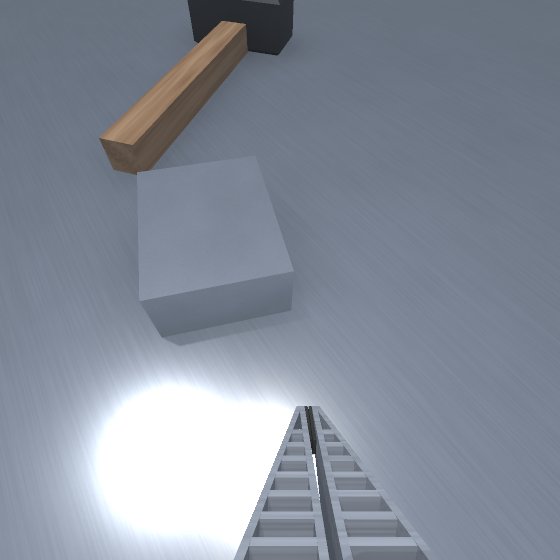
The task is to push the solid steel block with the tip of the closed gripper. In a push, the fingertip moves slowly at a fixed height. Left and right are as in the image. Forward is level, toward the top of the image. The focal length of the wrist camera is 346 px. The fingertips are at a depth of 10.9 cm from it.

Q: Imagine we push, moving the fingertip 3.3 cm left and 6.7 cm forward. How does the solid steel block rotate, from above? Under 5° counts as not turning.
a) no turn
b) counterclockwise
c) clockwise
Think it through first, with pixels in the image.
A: The push goes from (307, 413) to (224, 249).
In the image, it goes mostly up.
The center of mass is at (212, 239). Projected to the push's height, it's at (208, 223).
The push's line passes through the center of mass.
Pushing up, through the center of mass, slides it with almost no turn.
Answer: a
